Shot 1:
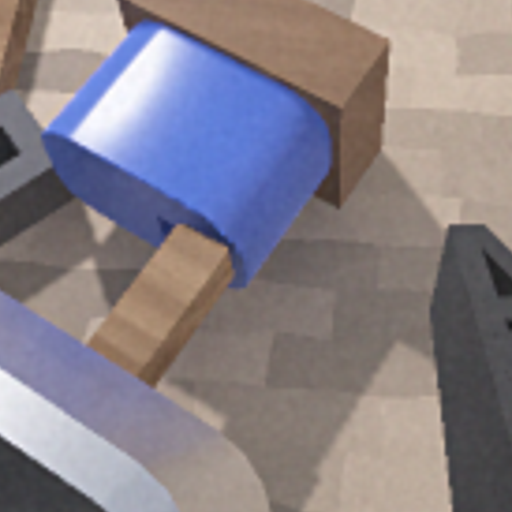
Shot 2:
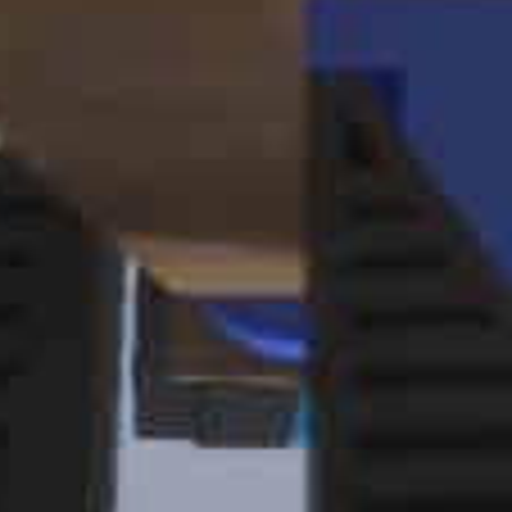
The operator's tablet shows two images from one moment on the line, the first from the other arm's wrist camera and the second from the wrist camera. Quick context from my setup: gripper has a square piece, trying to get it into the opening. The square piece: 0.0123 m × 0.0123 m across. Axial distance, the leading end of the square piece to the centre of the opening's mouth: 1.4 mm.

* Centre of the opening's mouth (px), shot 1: (183, 241)
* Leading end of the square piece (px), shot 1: (209, 247)
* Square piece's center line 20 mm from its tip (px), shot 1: (152, 323)
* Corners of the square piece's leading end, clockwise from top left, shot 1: (185, 223), (227, 247), (232, 269), (192, 246)
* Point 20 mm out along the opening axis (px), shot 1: (128, 313)
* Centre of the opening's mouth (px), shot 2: (339, 132)
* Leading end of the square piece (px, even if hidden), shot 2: (240, 229)
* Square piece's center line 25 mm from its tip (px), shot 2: (224, 187)
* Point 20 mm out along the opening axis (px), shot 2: (344, 85)
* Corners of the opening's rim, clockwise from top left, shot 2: (274, 66), (405, 68), (405, 199), (271, 196)
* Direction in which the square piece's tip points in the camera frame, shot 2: [-0.04, 0.28, 0.96]
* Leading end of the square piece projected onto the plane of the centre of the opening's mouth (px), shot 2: (240, 230)
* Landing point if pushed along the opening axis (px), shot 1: (213, 241)
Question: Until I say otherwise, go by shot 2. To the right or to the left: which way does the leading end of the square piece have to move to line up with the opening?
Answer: Right
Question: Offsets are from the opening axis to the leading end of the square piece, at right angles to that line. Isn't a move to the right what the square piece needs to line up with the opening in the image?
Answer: Yes
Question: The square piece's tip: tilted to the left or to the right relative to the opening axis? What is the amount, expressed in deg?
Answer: 0°
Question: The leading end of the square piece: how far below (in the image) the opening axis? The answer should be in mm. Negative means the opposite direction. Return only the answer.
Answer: 10
